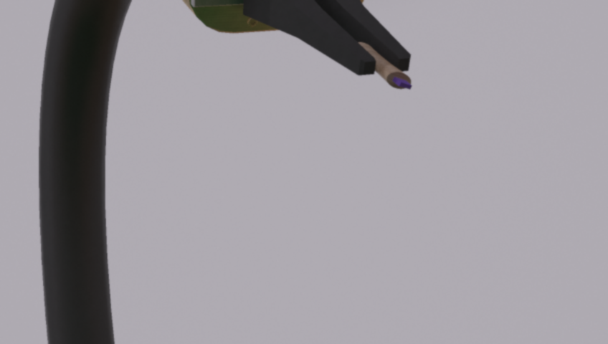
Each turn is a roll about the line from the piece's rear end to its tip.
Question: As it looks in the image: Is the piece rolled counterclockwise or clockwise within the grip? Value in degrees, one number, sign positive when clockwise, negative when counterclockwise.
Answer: 21
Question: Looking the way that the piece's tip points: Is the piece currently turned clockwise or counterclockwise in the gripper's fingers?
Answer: Counterclockwise
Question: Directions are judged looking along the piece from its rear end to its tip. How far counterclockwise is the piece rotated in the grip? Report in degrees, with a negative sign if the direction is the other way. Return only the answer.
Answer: 21
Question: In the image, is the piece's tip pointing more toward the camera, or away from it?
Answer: Toward
